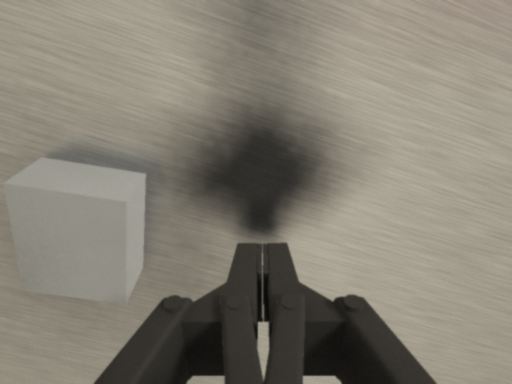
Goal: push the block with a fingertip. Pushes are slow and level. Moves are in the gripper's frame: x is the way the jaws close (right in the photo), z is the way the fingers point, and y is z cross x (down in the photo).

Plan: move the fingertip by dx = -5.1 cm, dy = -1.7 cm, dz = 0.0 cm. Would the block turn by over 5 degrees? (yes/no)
yes
